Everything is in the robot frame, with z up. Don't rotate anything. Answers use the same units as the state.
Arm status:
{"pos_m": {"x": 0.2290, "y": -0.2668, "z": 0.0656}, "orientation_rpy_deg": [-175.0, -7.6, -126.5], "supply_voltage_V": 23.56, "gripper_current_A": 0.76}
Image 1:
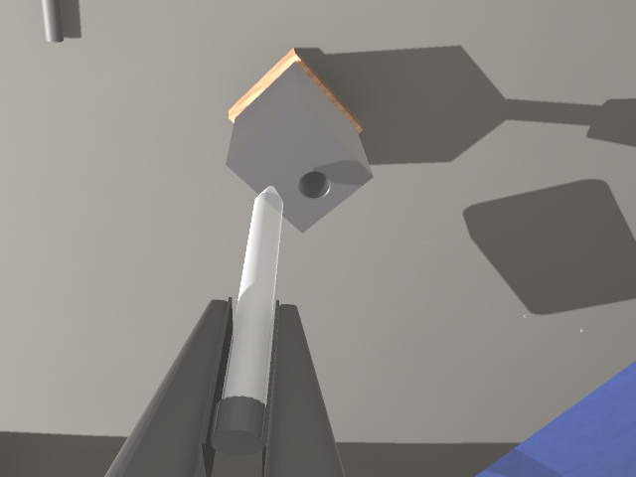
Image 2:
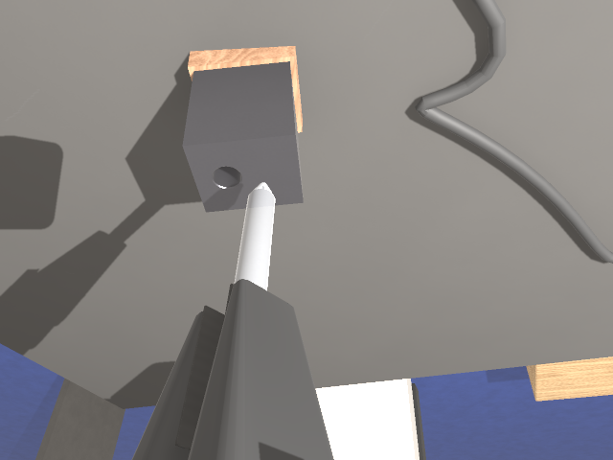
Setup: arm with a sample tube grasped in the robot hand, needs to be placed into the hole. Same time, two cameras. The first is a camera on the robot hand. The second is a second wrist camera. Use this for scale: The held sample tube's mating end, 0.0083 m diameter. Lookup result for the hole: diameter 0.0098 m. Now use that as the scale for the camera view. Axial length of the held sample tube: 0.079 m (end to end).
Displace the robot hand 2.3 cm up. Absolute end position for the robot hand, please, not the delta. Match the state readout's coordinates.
{"x": 0.2290, "y": -0.2668, "z": 0.0886}
